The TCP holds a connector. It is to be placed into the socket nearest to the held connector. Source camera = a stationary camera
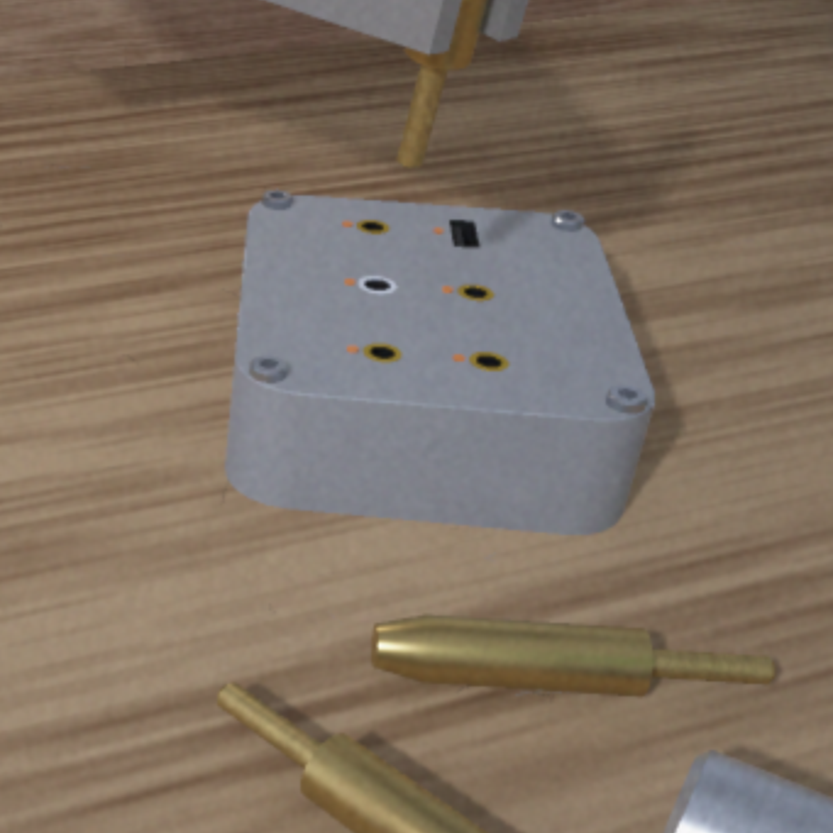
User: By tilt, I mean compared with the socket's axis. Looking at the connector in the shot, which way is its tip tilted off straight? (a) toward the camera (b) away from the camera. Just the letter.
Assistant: b
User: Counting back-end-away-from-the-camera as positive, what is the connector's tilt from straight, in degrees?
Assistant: -5.2 degrees
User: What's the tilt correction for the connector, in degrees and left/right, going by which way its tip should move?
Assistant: 5.3° right
